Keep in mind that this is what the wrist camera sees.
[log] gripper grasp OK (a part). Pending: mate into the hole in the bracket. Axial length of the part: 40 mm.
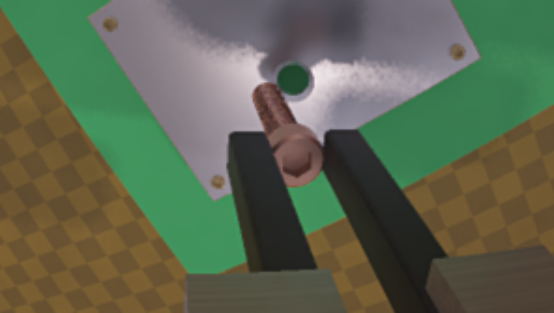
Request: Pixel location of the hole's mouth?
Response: (292, 81)

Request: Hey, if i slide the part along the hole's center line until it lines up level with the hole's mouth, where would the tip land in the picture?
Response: (270, 78)

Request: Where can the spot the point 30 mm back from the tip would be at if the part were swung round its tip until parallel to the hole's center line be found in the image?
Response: (253, 142)

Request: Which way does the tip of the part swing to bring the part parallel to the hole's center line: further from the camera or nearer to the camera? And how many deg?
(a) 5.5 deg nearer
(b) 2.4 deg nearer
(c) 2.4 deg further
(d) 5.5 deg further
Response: b

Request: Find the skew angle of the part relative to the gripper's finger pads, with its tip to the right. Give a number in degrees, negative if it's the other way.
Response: 0.0

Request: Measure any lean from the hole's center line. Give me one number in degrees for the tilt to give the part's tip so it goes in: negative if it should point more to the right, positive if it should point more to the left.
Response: -14.6°

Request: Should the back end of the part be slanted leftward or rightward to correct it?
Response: It should be slanted leftward.

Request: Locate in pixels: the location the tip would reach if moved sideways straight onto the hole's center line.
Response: (290, 98)

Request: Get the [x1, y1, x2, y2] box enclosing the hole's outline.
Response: [276, 66, 309, 97]

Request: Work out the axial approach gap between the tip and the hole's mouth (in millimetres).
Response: 14 mm

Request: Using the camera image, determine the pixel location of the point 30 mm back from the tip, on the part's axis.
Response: (288, 143)

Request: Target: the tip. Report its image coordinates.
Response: (266, 95)
